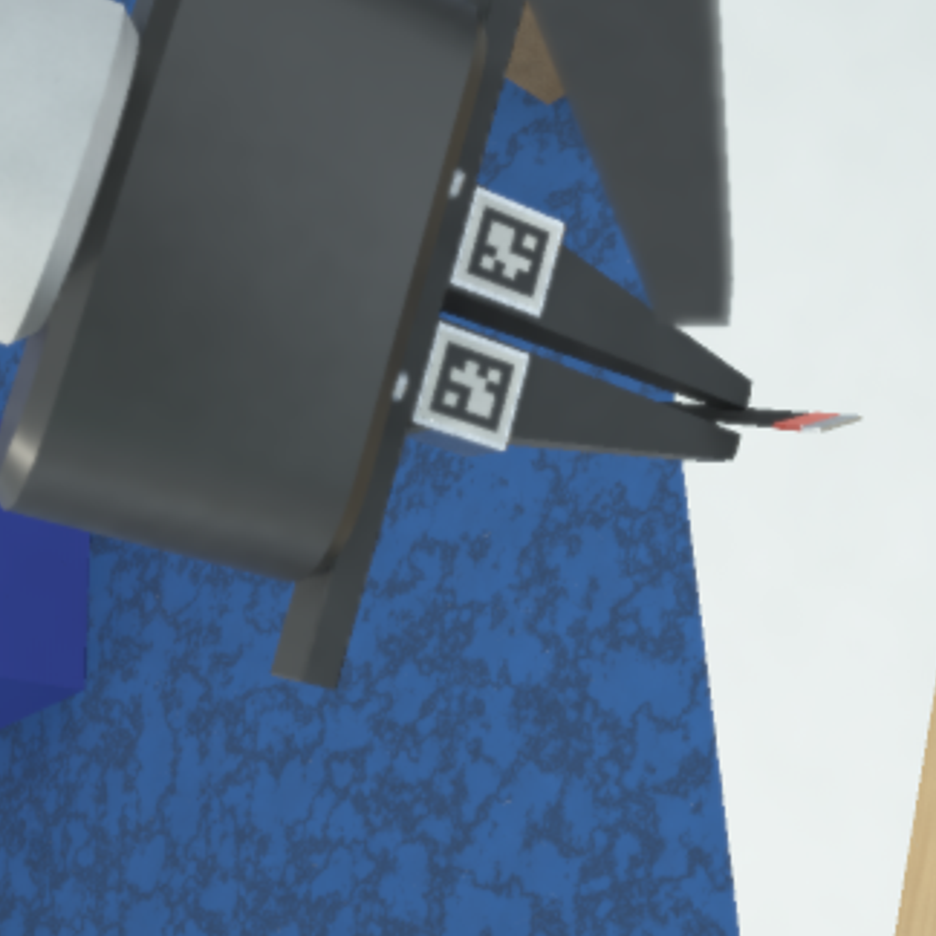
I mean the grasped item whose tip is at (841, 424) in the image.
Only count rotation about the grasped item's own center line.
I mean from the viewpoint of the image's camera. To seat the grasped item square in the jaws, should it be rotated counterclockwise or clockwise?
clockwise
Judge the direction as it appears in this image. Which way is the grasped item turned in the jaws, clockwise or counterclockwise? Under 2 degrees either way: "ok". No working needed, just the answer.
counterclockwise
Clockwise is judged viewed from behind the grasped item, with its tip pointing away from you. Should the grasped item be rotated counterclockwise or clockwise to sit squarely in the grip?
counterclockwise
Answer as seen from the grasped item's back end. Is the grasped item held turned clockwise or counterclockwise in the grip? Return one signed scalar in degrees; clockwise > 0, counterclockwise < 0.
27.3
